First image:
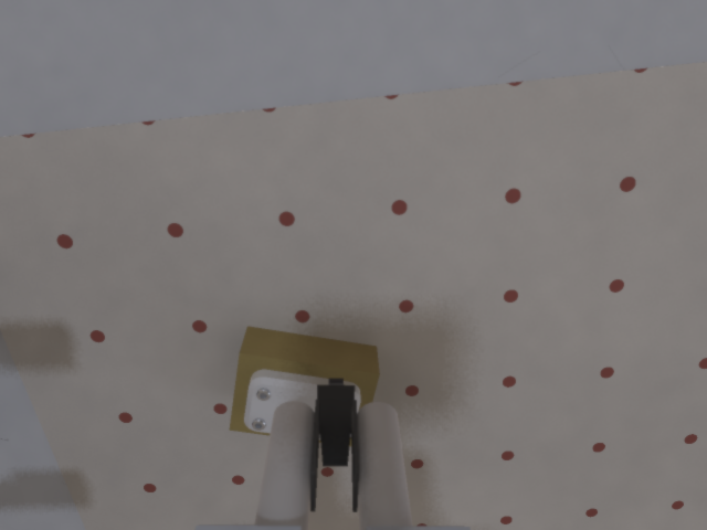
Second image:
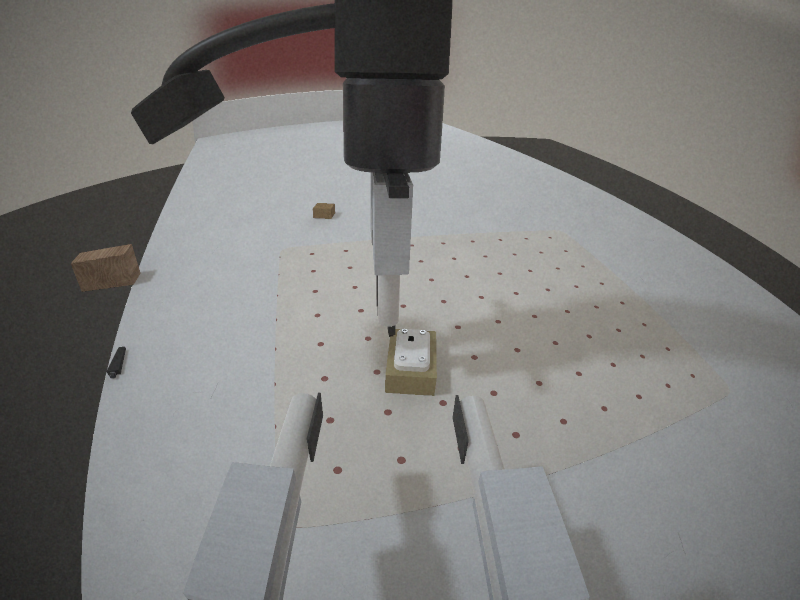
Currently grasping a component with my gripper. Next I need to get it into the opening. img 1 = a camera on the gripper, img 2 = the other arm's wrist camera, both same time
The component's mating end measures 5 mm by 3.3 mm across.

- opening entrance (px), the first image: [322, 413]
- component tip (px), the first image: [336, 381]
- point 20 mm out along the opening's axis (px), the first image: [320, 455]
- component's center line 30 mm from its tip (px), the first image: [335, 445]
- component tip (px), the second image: [391, 334]
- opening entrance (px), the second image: [411, 338]
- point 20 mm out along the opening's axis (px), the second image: [412, 316]
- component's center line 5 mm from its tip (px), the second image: [391, 329]
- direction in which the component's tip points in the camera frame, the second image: [-0.04, 0.82, 0.57]
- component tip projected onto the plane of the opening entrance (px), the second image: [390, 335]
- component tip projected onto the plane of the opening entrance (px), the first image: [336, 380]
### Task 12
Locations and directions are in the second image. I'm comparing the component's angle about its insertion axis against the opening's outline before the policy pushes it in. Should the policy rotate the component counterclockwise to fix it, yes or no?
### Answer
No.
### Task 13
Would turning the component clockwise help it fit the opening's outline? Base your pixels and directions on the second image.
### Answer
Yes.
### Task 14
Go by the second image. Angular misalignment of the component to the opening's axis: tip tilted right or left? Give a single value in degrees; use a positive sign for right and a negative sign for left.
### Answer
0
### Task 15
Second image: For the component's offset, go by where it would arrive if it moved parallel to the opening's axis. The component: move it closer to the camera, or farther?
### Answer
Closer
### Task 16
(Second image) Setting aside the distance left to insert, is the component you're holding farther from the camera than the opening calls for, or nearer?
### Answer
Farther
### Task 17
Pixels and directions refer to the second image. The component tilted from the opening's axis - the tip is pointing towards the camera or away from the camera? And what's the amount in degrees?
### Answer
0°
